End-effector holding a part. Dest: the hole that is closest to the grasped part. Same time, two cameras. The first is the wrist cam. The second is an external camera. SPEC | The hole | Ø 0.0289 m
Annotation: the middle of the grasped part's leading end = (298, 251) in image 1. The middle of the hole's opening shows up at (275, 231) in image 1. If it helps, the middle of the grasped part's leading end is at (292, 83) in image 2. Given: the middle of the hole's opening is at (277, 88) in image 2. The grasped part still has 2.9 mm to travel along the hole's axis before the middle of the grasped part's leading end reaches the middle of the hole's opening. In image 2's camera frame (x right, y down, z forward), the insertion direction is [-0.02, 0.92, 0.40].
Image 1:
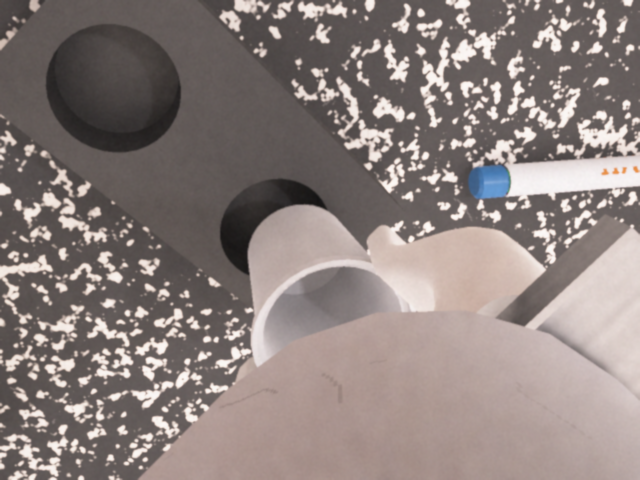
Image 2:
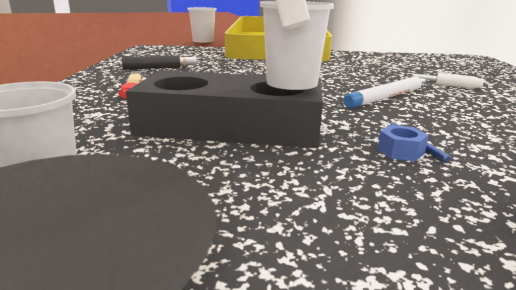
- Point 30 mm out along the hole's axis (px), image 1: (298, 288)
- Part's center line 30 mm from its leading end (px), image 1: (325, 311)
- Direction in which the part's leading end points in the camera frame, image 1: [-0.23, -0.41, 0.88]
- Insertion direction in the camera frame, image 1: [-0.22, -0.42, 0.88]
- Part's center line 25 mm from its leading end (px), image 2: (294, 33)
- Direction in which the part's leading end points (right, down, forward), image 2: [-0.02, 0.92, 0.39]
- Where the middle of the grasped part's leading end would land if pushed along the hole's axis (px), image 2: (291, 88)
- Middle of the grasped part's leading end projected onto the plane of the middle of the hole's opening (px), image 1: (296, 246)
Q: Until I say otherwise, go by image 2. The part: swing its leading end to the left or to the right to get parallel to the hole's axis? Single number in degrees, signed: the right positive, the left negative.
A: 0
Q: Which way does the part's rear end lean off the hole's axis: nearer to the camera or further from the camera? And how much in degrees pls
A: Further, 1°
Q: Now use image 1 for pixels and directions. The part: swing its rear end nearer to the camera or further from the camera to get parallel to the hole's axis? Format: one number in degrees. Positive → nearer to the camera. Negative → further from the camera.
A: 0
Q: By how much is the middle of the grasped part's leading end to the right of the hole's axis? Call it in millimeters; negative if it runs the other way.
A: 3.4
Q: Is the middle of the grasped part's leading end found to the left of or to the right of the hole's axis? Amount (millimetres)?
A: Right, 3.4 mm
